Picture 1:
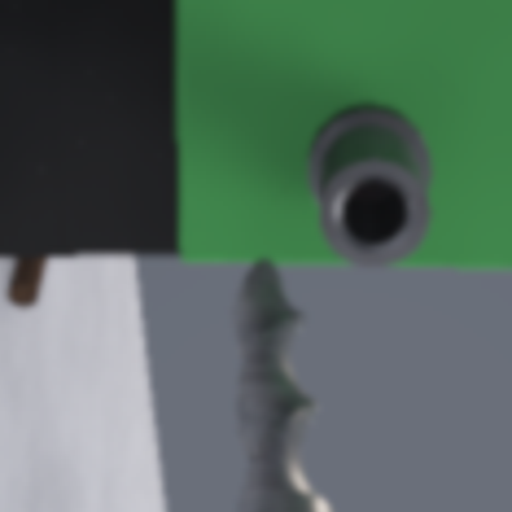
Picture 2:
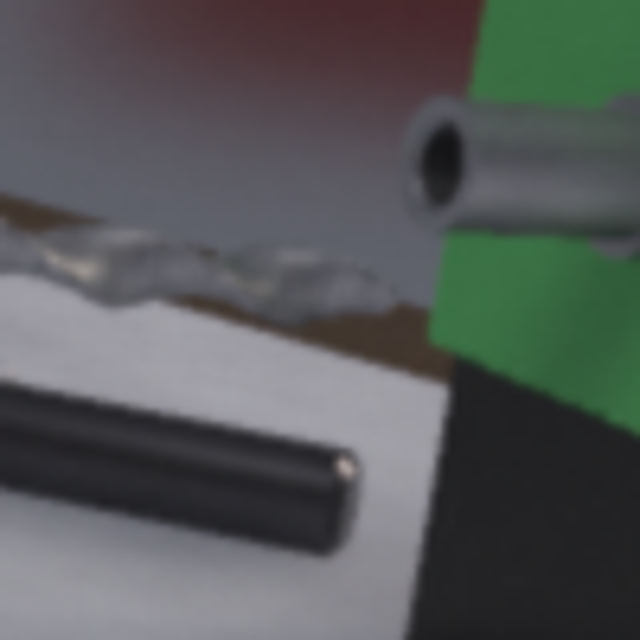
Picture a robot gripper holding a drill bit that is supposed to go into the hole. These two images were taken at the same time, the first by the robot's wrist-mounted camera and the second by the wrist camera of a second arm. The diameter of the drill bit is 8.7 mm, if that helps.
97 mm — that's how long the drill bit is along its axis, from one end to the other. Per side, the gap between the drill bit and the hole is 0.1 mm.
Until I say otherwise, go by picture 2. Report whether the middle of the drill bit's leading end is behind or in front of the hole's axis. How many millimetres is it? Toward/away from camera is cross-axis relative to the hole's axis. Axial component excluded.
in front, 4.8 mm

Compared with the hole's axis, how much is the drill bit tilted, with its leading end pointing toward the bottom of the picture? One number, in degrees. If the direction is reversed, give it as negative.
3.7

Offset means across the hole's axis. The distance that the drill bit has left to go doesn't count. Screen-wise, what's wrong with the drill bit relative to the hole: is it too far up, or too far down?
It's too far down on the screen.

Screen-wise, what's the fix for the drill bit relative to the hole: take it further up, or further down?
Take it further up on the screen.

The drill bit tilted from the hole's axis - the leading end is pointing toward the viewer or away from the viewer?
away

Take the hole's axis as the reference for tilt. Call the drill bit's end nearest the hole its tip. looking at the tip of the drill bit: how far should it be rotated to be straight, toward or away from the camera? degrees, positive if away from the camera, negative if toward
-5.6°
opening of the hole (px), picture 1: (374, 214)
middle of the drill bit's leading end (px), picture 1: (268, 289)
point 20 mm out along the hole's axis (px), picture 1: (379, 258)
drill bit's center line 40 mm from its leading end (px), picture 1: (280, 449)
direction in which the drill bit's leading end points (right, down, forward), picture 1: [-0.08, -0.56, 0.82]
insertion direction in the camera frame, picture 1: [0.00, -0.49, 0.87]
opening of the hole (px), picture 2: (436, 164)
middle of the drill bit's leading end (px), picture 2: (371, 296)
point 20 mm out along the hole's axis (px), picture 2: (279, 155)
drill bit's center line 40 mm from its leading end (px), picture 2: (57, 260)
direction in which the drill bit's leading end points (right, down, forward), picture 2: [0.87, 0.04, 0.50]
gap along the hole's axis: 10.4 mm
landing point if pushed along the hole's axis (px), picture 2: (451, 299)
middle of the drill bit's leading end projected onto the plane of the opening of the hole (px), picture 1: (271, 264)

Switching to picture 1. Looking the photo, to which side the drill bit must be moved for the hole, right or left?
Right

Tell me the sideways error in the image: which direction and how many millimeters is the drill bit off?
Left, 13.4 mm
